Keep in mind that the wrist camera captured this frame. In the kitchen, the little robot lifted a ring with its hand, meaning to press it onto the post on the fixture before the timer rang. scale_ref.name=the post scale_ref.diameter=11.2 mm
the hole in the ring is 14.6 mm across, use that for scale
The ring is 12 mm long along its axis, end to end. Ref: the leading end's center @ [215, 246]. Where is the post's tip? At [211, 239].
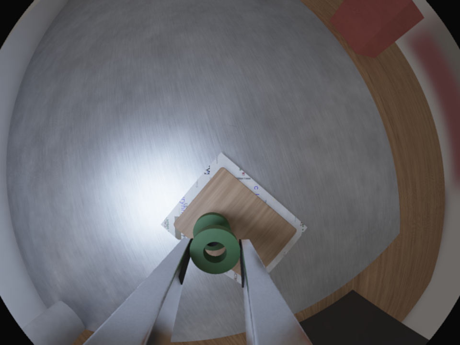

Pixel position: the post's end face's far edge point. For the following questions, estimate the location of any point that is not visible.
[211, 246]

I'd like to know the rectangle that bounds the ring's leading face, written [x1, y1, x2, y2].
[192, 224, 237, 266]

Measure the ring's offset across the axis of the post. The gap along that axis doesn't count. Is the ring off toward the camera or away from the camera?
away from the camera

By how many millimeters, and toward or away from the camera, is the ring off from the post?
2.5 mm away from the camera.

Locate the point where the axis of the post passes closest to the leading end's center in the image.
[211, 242]

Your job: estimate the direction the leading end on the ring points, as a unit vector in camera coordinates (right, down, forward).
[-0.08, 0.12, 0.99]

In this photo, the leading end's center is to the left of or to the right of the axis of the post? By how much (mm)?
2.9 mm right

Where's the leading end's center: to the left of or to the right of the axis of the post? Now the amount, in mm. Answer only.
2.9 mm right

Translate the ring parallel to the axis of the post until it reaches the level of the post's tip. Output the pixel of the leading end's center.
[215, 243]

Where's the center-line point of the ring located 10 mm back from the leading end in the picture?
[215, 251]
